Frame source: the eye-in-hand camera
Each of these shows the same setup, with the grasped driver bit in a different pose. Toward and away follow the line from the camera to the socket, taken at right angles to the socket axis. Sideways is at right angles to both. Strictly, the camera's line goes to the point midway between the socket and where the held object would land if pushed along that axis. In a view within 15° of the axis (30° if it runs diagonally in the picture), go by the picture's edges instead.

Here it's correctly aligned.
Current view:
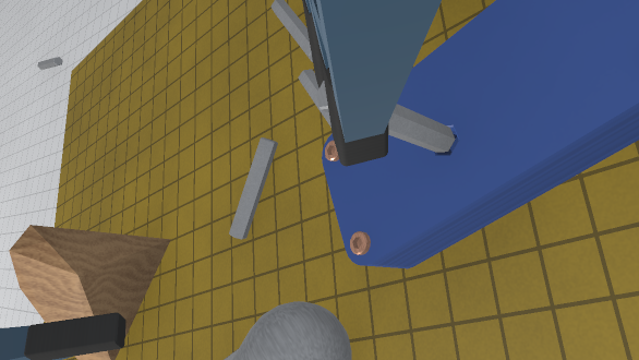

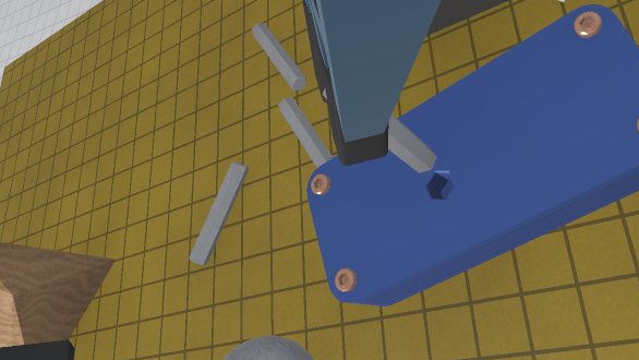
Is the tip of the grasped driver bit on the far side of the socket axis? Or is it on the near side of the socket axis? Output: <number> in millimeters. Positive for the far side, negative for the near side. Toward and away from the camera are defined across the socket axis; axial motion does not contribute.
3
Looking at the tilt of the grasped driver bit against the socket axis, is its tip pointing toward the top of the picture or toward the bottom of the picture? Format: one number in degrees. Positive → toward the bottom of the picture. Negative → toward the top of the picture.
5
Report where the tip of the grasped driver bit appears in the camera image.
[425, 160]
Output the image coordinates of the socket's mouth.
[439, 185]
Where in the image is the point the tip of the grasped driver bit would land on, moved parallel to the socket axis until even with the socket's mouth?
[435, 167]

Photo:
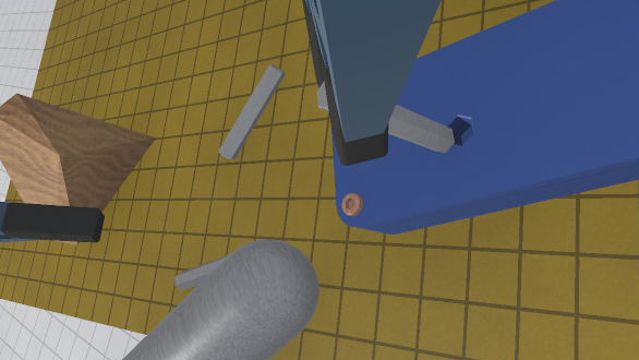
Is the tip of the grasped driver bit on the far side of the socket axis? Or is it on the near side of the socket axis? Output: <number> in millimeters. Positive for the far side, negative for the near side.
1
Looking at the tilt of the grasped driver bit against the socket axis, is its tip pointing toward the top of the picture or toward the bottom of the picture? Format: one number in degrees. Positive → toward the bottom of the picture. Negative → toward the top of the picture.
-4
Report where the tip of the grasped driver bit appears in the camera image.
[444, 140]
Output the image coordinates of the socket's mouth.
[459, 130]
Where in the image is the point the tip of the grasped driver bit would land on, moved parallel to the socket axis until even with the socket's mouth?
[448, 142]
